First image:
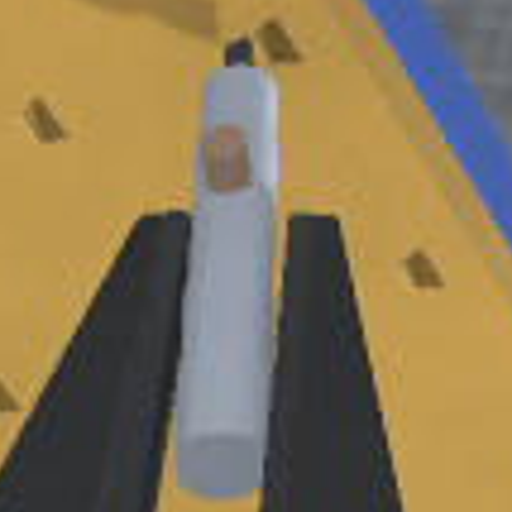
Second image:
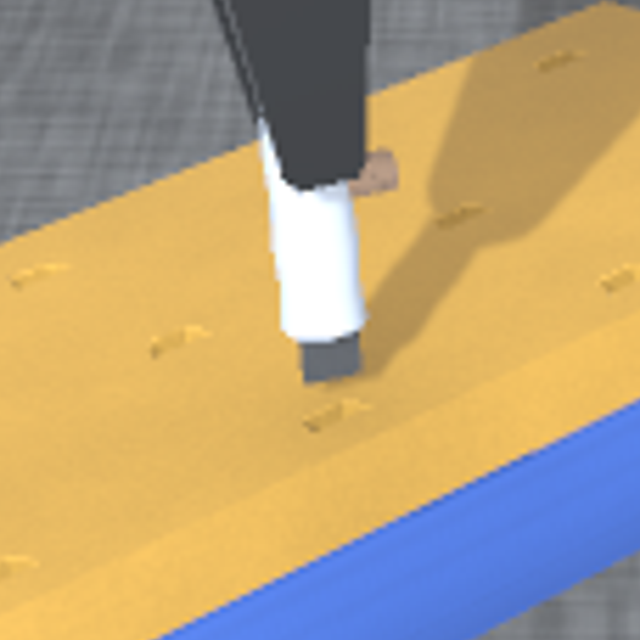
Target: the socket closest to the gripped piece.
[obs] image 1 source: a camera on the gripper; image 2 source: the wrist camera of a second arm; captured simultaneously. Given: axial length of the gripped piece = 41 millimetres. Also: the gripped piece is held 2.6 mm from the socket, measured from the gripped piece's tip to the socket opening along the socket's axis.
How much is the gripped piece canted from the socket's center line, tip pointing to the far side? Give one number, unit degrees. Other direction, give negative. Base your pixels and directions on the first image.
+3
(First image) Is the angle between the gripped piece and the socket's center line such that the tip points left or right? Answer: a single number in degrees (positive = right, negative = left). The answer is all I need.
-5
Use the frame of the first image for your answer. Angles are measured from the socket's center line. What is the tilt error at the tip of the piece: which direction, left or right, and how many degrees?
Left, 5°
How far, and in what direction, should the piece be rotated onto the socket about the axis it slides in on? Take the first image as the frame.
21 degrees counterclockwise
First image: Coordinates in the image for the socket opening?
(274, 45)
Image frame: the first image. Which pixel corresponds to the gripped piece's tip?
(241, 58)
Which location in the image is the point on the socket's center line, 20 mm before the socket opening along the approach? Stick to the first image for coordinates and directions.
(251, 213)
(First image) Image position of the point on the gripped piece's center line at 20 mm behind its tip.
(233, 223)
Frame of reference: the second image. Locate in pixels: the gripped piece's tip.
(329, 373)
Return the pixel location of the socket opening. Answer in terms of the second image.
(332, 414)
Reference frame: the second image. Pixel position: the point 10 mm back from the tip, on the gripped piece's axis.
(318, 273)
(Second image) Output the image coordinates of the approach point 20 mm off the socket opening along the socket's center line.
(296, 205)
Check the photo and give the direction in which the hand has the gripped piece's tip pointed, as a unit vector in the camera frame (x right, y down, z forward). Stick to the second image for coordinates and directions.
[0.08, 0.95, 0.30]
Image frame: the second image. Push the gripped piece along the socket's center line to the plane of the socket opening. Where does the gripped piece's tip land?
(334, 399)
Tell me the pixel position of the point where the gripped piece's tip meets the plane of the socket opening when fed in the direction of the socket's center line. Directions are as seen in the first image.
(244, 38)
